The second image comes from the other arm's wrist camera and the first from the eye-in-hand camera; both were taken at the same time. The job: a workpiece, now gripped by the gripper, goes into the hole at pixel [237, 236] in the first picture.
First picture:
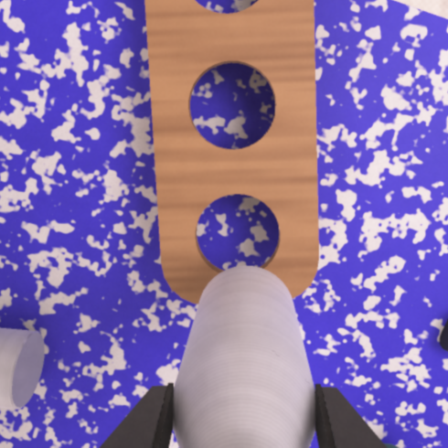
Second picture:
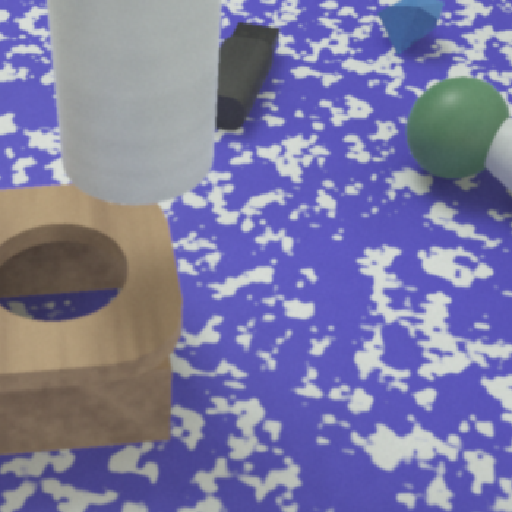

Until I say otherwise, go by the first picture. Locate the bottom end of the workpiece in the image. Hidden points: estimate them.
(246, 311)
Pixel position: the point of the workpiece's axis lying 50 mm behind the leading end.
(243, 431)
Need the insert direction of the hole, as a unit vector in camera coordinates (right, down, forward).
[0.01, -0.12, 0.99]
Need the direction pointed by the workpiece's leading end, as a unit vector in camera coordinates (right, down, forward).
[0.02, -0.12, 0.99]
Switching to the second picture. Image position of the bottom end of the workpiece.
(137, 158)
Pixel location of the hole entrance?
(56, 270)
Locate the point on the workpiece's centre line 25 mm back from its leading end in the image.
(134, 22)
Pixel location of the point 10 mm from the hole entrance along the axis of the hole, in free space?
(52, 229)
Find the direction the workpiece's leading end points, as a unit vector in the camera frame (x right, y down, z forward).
[0.03, 0.63, 0.77]
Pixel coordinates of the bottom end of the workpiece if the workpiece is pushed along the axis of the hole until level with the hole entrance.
(139, 256)
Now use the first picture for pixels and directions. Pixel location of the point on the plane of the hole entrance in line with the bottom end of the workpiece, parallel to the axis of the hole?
(246, 284)
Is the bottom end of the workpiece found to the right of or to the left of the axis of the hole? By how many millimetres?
right, 3.1 mm
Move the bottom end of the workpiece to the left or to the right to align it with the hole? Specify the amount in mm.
left, 3.1 mm
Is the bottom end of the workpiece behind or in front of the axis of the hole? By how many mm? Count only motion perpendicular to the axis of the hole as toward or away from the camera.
behind, 15.5 mm
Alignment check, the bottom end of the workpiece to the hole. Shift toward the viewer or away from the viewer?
toward
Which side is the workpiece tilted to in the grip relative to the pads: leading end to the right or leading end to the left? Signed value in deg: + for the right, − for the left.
1
